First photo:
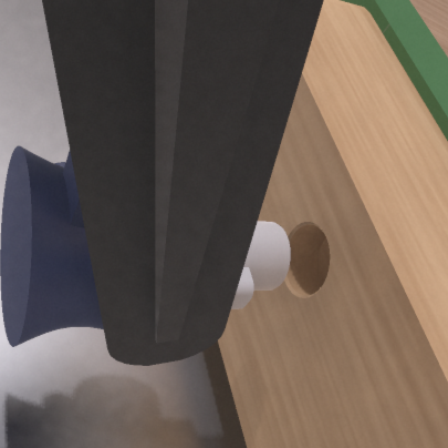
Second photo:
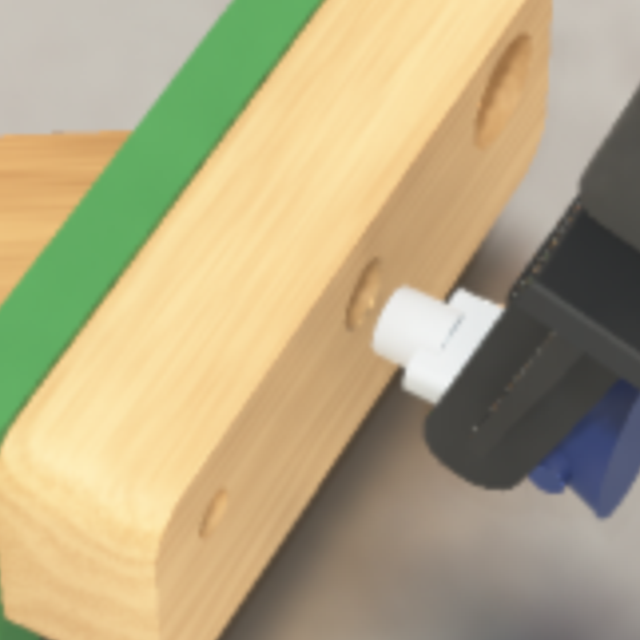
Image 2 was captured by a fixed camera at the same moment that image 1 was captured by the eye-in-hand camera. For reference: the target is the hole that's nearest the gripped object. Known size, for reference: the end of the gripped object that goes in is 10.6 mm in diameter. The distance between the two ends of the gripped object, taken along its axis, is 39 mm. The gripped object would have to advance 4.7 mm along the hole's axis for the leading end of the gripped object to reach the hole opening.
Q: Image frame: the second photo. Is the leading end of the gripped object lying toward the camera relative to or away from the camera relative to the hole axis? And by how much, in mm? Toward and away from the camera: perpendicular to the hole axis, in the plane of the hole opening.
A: away, 0.4 mm

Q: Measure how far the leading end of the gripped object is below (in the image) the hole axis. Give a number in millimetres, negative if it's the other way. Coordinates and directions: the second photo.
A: 2.0

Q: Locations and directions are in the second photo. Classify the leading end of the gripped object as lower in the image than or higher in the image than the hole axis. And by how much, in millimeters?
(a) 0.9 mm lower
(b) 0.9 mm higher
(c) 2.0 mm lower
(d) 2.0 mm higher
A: c

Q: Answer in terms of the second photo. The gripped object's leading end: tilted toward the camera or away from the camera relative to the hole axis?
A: toward

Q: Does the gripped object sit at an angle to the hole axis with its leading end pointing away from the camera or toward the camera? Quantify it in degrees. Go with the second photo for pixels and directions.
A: toward, 2 degrees

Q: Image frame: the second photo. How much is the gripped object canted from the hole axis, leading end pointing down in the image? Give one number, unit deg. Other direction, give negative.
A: -1

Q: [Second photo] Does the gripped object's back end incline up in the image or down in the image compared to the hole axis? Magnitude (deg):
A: down, 1 degree
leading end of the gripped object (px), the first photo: (271, 256)
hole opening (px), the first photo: (304, 259)
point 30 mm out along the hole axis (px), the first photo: (122, 248)
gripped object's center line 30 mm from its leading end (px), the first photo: (83, 249)
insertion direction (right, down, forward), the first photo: [0.92, 0.04, 0.39]
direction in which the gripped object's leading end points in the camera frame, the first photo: [0.93, 0.02, 0.36]
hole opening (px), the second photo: (364, 293)
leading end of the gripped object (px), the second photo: (389, 318)
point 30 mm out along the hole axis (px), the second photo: (554, 374)
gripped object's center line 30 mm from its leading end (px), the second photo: (579, 406)
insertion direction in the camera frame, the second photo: [-0.88, -0.35, 0.32]
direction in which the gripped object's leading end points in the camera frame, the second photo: [-0.88, -0.38, 0.29]
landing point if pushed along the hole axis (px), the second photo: (360, 306)
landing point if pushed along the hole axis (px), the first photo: (296, 258)

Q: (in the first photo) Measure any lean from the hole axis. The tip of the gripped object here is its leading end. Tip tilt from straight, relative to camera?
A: 2° toward the camera.

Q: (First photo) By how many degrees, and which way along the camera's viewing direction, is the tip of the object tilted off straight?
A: 2° toward the camera

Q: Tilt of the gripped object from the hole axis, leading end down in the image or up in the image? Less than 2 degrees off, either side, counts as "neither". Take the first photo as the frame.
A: neither
